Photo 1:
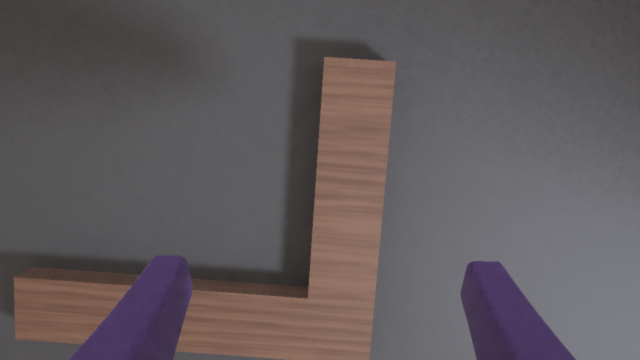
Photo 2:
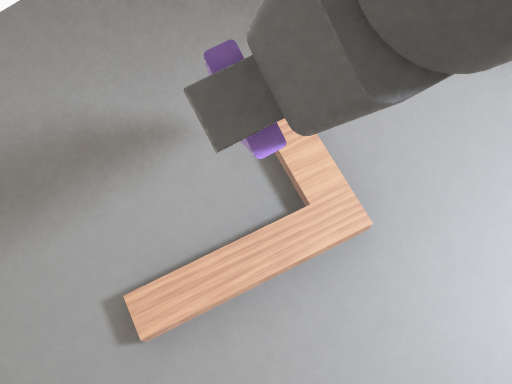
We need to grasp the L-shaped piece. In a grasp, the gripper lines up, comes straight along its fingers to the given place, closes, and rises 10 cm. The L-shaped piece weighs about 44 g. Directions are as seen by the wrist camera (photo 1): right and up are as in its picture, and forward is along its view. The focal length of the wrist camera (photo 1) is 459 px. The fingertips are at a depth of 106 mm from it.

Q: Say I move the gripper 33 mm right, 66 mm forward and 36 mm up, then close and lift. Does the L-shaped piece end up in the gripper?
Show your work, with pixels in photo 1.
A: Open fingertips: (328, 141) and (497, 144)
Their height above the table: 11 mm
Way in: a finger hits the L-shaped piece at (317, 157).
Answer: No

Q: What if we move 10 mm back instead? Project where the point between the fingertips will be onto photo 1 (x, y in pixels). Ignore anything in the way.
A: (326, 286)

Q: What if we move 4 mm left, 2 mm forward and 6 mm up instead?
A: (307, 247)

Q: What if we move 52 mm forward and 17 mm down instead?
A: (324, 293)
